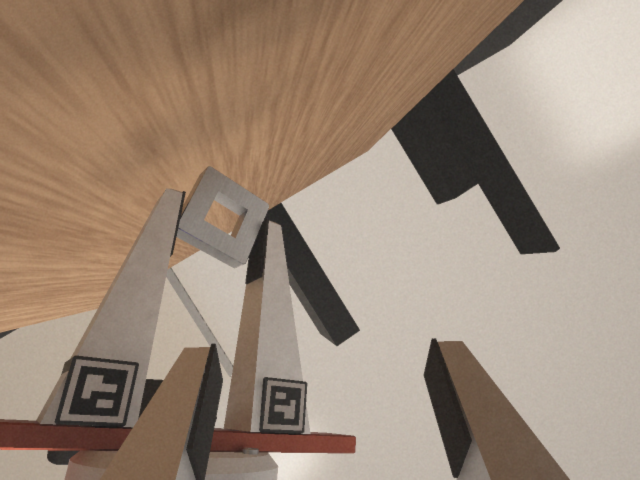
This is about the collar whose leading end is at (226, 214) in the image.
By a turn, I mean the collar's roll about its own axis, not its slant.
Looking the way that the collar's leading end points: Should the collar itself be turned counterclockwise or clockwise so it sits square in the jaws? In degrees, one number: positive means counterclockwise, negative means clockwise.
-14
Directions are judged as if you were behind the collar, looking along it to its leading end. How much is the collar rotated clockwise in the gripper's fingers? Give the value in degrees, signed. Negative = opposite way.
-14
